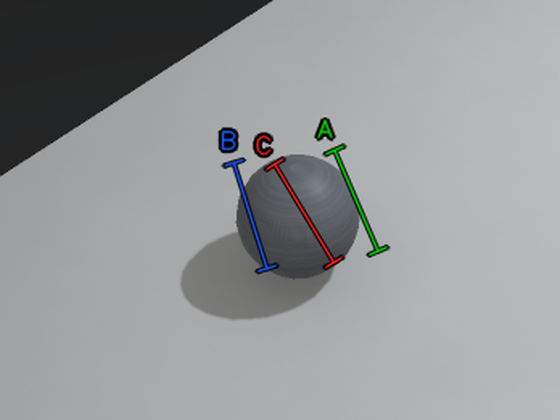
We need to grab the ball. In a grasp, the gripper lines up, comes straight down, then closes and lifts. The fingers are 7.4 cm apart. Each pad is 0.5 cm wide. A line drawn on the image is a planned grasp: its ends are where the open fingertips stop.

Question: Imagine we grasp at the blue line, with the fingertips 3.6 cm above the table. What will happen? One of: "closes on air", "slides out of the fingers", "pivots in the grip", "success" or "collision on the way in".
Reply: slides out of the fingers
